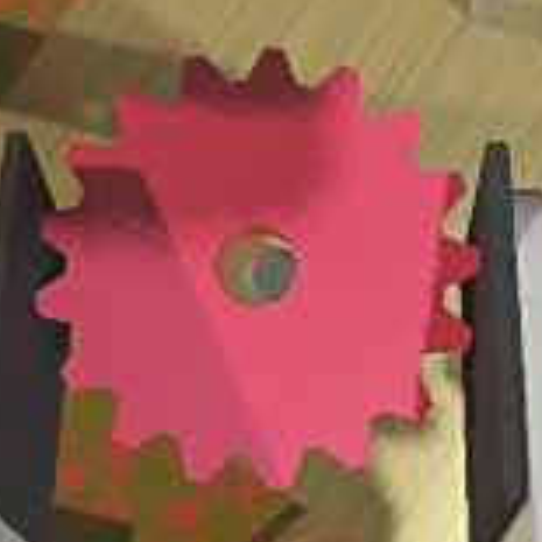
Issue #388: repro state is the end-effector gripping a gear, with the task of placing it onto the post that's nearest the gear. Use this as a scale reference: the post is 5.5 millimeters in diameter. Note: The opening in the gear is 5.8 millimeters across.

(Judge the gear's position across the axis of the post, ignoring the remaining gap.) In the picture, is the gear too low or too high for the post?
It's too low in the picture.
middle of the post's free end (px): (274,274)
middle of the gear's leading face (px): (262,273)
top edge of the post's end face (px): (274,252)
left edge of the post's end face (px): (252,274)
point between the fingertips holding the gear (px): (261,208)
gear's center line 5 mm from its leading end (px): (258,269)
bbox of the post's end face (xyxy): [252, 252, 296, 296]
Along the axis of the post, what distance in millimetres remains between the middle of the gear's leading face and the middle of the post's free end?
Can't tell exactly when looking along the axis: roughly 14 to 27 mm. A look from the side would settle it.
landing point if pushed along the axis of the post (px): (280,284)
